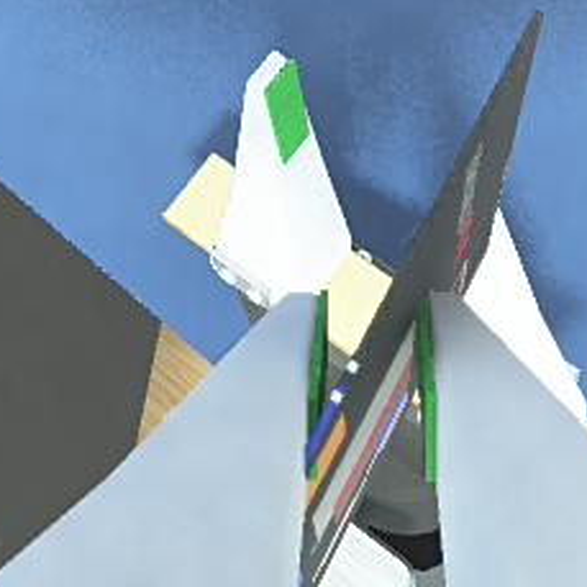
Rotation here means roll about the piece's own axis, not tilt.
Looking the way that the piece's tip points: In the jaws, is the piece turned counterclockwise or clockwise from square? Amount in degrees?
Clockwise, 28.3 degrees
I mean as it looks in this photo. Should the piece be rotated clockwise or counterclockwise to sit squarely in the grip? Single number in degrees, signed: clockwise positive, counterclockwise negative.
-28.3
